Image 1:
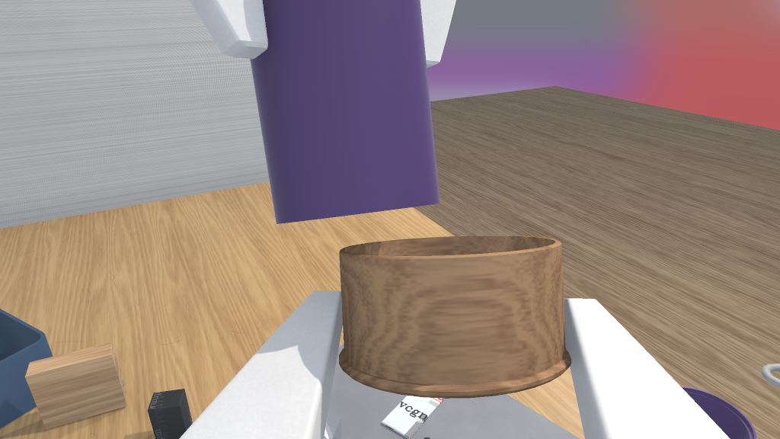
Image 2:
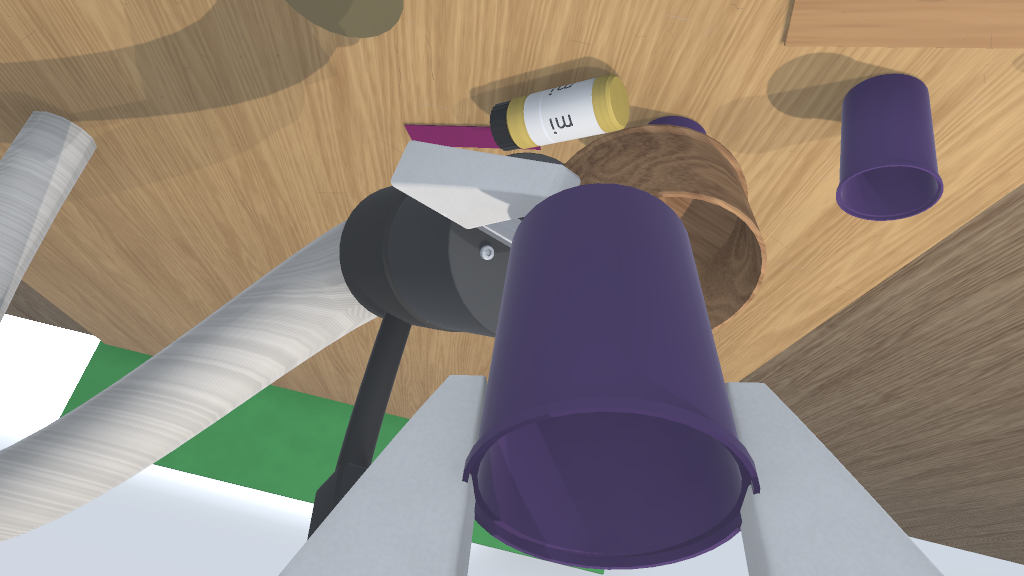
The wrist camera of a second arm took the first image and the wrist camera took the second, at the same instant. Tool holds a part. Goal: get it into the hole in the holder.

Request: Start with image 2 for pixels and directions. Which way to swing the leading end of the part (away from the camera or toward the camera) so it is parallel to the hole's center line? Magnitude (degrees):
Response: Toward, 3.5 degrees

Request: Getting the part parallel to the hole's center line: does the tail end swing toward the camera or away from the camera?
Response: Away

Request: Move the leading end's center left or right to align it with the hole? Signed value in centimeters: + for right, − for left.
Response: 1.35

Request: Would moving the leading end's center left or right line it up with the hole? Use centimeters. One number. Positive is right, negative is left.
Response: 1.35

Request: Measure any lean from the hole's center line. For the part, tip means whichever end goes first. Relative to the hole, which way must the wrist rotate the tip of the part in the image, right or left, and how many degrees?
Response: Left, 2.6 degrees

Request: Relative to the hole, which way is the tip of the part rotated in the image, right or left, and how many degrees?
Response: Right, 2.6 degrees

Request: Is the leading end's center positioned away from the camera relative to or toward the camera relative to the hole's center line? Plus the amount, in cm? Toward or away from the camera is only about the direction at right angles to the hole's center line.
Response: Toward, 1.85 cm

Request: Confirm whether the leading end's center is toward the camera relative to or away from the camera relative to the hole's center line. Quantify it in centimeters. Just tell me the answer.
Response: Toward, 1.85 cm

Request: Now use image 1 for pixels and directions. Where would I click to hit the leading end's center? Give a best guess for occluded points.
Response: x=358, y=213

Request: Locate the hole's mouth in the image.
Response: x=447, y=244

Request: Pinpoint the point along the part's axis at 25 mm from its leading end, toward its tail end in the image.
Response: x=346, y=119

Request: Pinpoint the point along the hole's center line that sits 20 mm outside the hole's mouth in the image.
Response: x=443, y=167

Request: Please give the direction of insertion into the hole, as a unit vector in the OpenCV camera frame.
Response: [0.05, 1.00, 0.03]

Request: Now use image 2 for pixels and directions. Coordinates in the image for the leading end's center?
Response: x=599, y=259

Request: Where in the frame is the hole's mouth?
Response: x=657, y=279

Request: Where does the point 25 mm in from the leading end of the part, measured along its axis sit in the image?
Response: x=601, y=332

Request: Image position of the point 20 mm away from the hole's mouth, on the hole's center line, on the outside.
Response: x=668, y=335

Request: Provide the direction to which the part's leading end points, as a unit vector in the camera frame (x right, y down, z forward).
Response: [0.08, -0.66, 0.75]

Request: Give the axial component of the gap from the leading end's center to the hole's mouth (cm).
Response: 0.91 cm

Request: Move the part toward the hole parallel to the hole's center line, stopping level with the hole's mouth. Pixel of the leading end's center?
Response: x=596, y=235

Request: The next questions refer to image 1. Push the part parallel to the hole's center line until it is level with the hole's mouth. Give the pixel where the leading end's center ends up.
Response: x=360, y=247

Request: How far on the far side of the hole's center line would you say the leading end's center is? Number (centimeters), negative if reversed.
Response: 0.15

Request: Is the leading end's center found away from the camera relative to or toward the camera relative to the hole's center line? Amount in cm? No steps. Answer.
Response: Away, 0.15 cm
